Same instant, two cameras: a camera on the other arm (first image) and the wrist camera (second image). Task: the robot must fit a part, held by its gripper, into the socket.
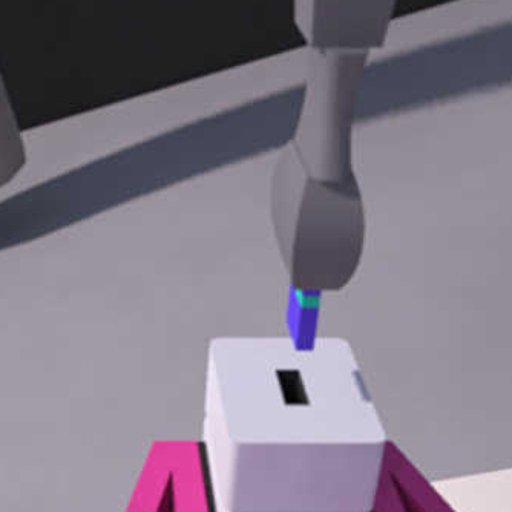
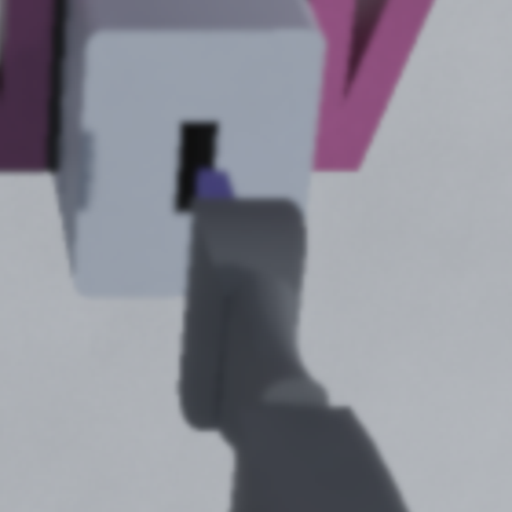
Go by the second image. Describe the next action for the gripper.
It's lined up and straight, so guide it straight in.
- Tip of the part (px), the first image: [299, 336]
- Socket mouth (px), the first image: [292, 386]
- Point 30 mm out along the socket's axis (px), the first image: [330, 79]
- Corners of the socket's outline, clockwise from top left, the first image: [274, 369], [298, 369], [310, 405], [284, 405]
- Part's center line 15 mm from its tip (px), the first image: [318, 185]
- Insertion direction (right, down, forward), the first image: [0.00, 0.85, 0.53]
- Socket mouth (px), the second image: [196, 167]
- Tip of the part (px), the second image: [208, 208]
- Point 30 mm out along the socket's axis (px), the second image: [276, 433]
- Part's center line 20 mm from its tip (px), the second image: [262, 386]
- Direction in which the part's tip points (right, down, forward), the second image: [-0.04, -0.53, 0.85]
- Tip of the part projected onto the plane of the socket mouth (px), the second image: [195, 164]
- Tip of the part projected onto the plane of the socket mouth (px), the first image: [293, 387]
